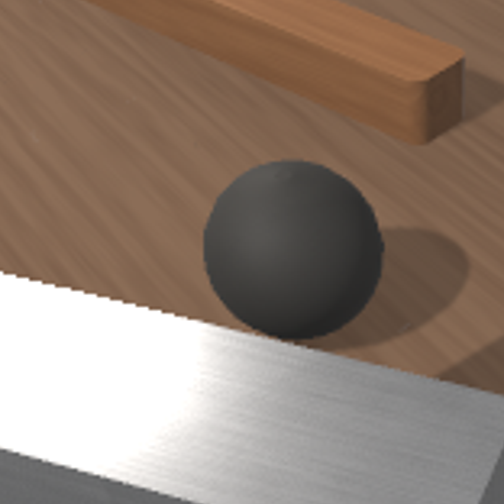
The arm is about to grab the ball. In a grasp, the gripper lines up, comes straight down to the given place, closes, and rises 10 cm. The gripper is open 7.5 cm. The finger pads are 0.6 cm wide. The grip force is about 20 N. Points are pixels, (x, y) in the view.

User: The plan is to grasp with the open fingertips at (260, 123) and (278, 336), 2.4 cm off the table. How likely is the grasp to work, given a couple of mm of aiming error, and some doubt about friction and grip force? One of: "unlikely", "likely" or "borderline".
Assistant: borderline
